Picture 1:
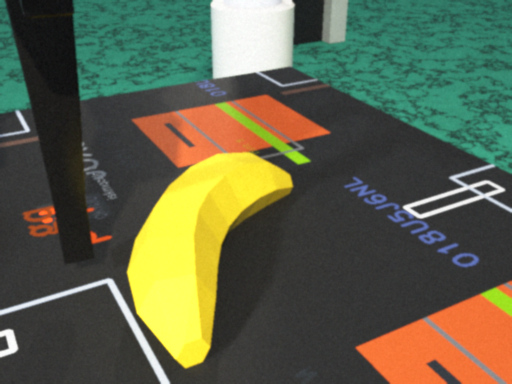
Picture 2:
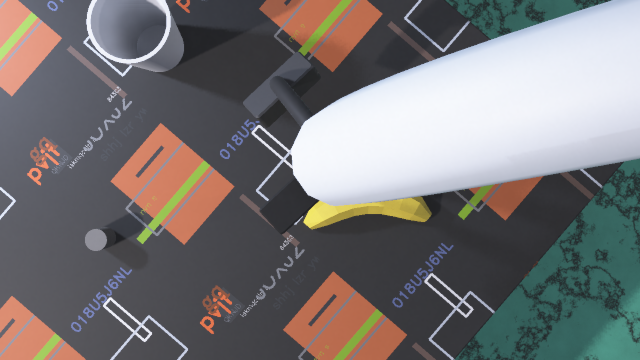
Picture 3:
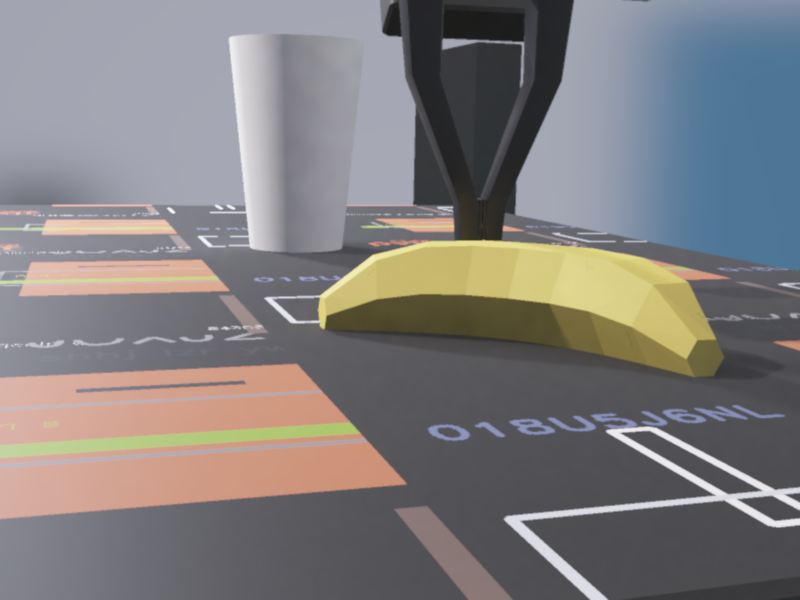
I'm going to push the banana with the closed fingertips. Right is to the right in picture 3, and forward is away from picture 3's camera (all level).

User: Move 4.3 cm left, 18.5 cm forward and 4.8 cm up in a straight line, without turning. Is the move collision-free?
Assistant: No.
